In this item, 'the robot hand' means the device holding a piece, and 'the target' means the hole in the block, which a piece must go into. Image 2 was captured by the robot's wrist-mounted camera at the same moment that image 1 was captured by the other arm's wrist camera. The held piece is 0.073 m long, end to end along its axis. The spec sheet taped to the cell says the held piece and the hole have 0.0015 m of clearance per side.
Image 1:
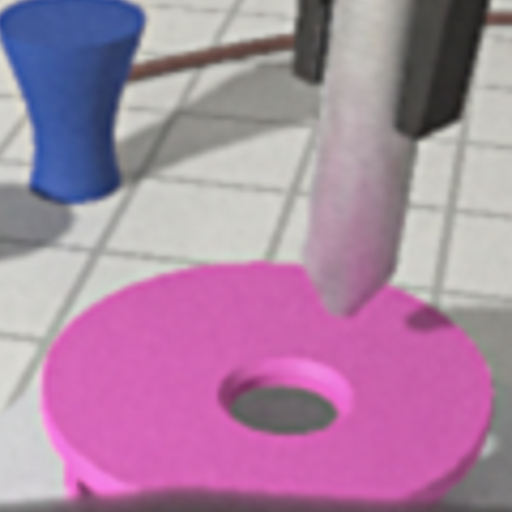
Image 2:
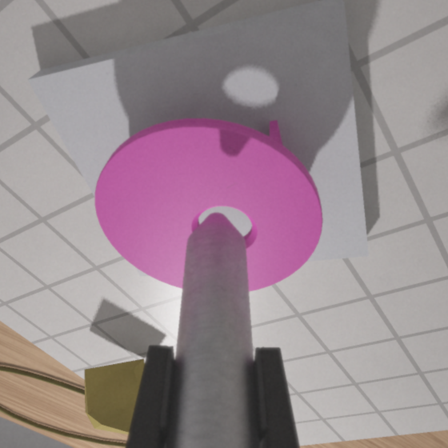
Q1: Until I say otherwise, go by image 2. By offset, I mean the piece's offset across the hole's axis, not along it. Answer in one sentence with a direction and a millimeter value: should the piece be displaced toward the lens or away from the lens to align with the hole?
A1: It should be displaced 16.3 mm away from the lens.

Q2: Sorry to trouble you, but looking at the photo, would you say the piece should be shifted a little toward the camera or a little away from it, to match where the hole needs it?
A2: away

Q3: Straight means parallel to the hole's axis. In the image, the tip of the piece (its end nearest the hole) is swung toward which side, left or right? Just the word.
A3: left

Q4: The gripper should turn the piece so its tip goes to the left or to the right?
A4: So the tip goes to the right.

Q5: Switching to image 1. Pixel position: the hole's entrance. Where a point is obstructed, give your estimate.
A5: (285, 395)

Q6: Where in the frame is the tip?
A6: (341, 307)

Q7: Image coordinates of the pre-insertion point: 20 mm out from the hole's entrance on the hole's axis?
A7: (289, 302)

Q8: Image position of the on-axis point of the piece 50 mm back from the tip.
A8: (378, 68)

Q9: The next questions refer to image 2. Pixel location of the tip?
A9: (216, 219)

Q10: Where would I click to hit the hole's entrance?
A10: (224, 230)

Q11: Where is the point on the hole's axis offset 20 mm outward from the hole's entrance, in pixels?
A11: (218, 275)

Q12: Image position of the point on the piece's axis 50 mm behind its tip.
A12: (213, 389)

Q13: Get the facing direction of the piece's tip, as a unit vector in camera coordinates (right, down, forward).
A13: [0.01, -0.55, 0.84]

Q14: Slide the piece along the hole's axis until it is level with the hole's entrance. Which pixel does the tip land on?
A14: (220, 196)

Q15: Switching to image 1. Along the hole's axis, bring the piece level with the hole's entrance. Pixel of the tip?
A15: (338, 357)
